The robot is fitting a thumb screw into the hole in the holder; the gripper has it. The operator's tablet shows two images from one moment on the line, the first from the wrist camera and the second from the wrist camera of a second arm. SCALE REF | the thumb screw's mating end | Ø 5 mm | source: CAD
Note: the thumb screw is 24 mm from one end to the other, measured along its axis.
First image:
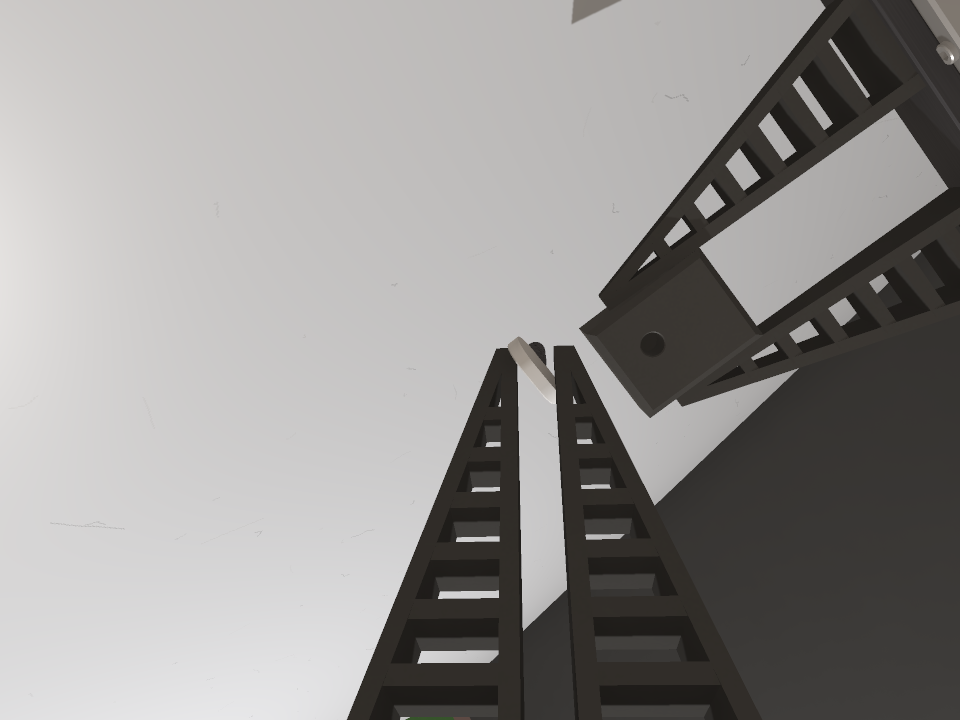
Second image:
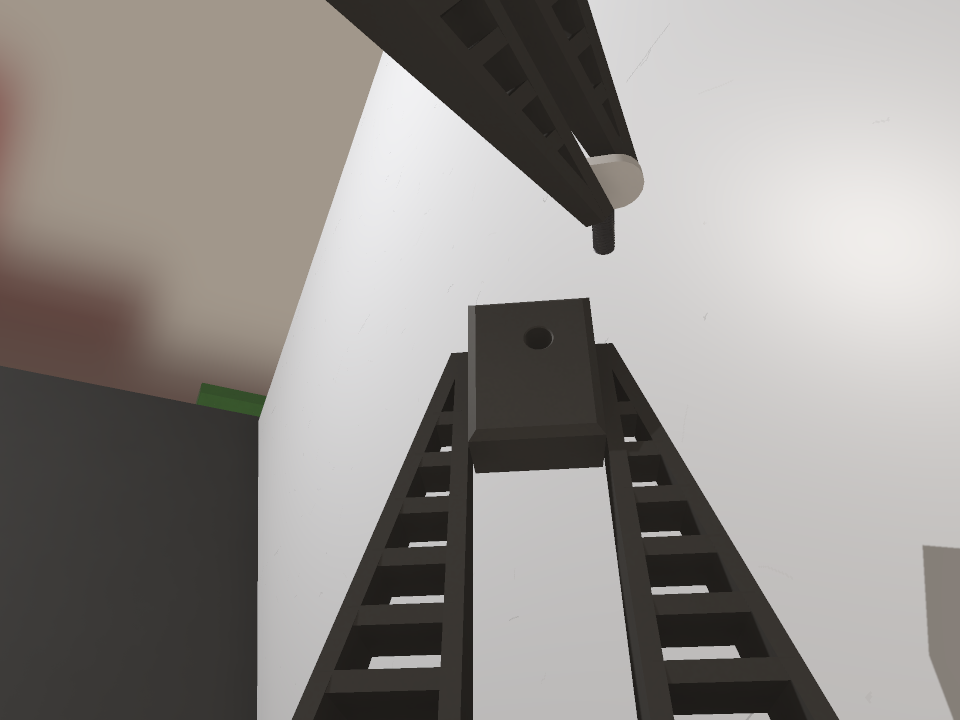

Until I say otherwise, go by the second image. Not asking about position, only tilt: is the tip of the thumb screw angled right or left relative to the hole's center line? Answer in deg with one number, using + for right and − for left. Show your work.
Tip at x=603, y=248
20 mm back along its center line: x=601, y=174
If it were straight, that would be at x=608, y=180
The difference has a component of 6.8 px left
At about 4.94 px/mm, that's 6.8 / 4.94 = 1.4 mm
Its back end leans asin(1.4 / 20) = 4° that way, so its tip points right
Answer: +4
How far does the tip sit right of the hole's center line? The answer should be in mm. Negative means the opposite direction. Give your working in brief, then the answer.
Tip at x=603, y=248, hole at x=538, y=337
Gap along the axis ≈ 0.4 mm
Pushed straight in, it lands at x=603, y=249
Its miss has a component of 63.8 px right
Scale that way ≈ 4.6 px/mm
Offset = 63.8 / 4.6 = 13.9 mm
Answer: +13.9
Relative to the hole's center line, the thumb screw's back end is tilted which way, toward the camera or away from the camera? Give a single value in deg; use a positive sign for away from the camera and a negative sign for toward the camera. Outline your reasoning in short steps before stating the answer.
If it were straight, the thumb screw would be seen about 43° from end-on
It's seen about 49° from end-on
Its back end leans 49 - 43 = 6° away from the camera, so its tip points toward the camera
Answer: +6
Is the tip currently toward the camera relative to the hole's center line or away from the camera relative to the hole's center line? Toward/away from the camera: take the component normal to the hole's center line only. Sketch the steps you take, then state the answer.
The second image: tip at x=603, y=248, hole at x=538, y=337
The first image: tip at x=535, y=351, hole at x=652, y=344
Let g be the gap along the axis, d the offset away from the second image's camera, and s the offset to the right in the second image
s ≈ 13.9 mm
In the second image it looks 19.6 mm out along the axis: 0.59 g + 0.8 d - 0.06 s = 19.6
In the first image it looks 15.1 mm across the axis (down is positive): 0.87 d - 0.49 s = 15.1
Solving: g = 0.5 mm, d = 25.2 mm
Answer: Away
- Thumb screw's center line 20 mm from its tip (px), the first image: x=536, y=373
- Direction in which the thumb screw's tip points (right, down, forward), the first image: [0.07, -0.25, 0.97]
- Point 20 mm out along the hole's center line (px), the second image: x=535, y=274
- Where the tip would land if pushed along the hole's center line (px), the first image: x=535, y=351
